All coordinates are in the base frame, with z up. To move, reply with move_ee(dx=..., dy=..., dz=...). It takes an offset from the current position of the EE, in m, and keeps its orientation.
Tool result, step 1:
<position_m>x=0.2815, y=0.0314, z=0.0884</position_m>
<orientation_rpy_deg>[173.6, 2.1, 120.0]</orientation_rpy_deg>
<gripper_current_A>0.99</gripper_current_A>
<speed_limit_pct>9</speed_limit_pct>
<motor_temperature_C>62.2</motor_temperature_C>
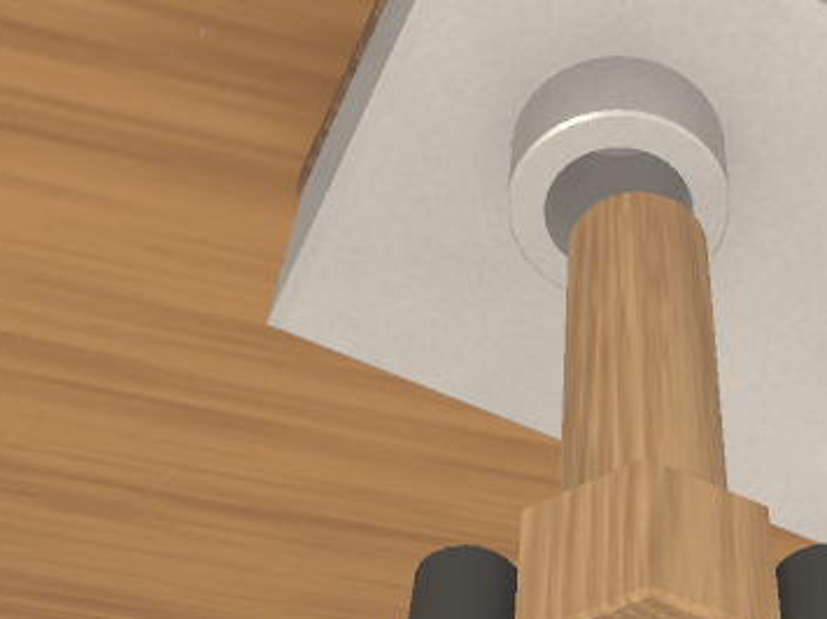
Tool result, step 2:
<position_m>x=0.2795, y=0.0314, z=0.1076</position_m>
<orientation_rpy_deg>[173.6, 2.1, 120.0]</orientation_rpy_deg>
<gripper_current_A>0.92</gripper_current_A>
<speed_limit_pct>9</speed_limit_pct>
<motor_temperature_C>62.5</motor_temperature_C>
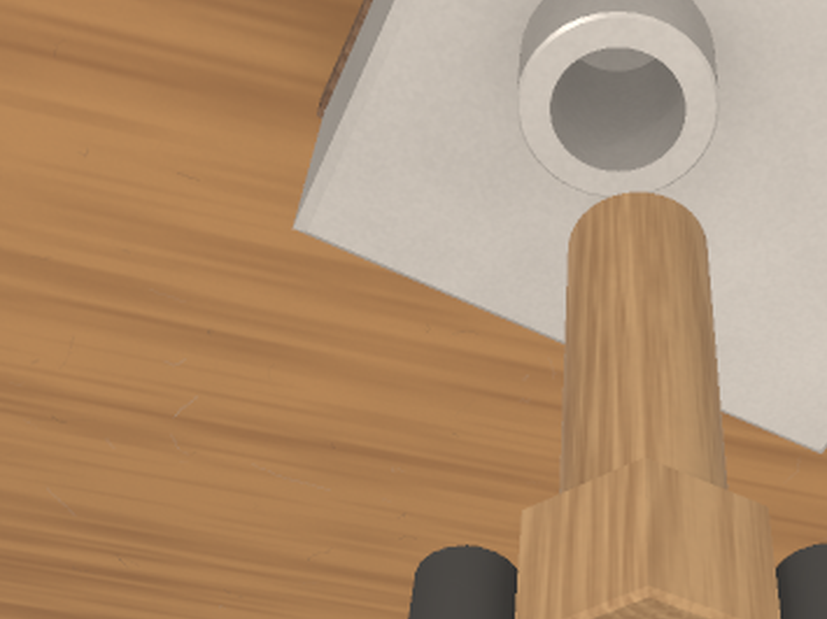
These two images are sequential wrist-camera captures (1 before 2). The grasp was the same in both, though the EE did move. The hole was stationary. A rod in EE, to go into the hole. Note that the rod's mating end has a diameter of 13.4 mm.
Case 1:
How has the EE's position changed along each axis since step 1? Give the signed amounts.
x=-0.0020, y=0.0000, z=0.0192

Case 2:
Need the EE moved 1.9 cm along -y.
move_ee(dx=0.0000, dy=-0.0190, dz=0.0000)
